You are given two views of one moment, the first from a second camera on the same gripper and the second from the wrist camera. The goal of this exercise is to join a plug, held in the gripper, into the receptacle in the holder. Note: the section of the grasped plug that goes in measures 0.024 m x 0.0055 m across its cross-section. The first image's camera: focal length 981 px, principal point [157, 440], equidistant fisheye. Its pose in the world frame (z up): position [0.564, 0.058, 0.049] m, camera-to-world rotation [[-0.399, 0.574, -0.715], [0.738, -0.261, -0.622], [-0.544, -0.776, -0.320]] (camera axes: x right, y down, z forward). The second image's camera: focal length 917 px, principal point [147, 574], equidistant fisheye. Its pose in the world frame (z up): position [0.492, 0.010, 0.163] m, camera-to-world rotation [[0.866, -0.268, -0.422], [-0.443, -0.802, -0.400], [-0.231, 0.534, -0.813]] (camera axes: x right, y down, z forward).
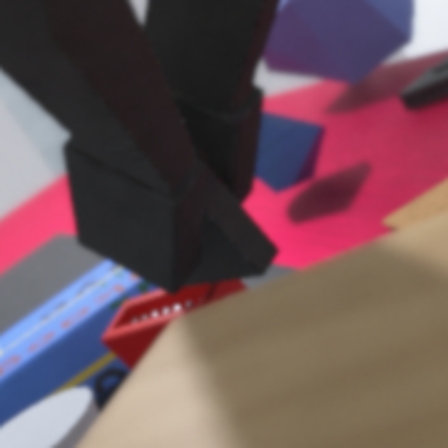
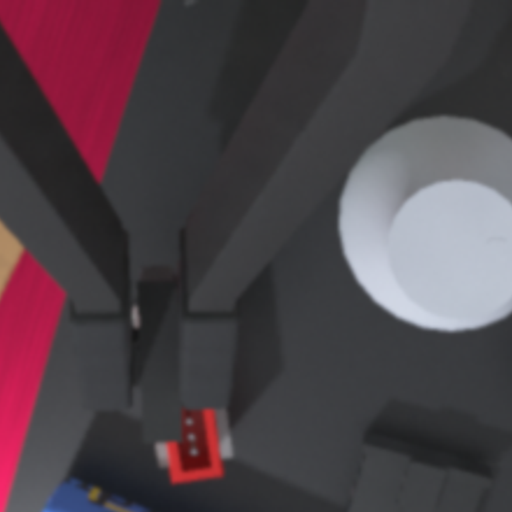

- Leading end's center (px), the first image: [222, 271]
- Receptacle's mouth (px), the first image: [159, 305]
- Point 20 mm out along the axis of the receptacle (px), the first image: [73, 221]
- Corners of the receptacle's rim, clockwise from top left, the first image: [126, 306], [214, 277], [198, 304], [110, 330]
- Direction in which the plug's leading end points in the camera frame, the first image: [0.64, 0.61, 0.46]
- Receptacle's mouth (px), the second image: [187, 409]
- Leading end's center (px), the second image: [159, 334]
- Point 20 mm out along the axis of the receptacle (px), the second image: [193, 454]
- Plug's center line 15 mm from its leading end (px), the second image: [159, 356]
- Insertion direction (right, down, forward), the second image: [-0.01, -0.51, 0.86]
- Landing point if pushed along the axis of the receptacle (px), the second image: [159, 332]
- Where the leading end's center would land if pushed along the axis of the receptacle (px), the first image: [225, 274]
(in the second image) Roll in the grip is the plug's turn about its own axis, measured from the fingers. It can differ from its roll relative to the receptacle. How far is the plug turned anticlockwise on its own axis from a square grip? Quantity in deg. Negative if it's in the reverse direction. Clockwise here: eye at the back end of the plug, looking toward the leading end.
1
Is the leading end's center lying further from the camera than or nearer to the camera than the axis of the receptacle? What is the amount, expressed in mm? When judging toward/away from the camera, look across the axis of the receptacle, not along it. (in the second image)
Nearer, 14.6 mm
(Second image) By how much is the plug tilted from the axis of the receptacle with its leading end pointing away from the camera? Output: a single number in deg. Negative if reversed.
2
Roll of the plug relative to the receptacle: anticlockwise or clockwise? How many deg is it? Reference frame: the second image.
Clockwise, 7°
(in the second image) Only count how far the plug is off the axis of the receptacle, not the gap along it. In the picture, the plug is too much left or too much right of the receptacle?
Too much left
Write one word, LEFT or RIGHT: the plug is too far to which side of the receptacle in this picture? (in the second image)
LEFT
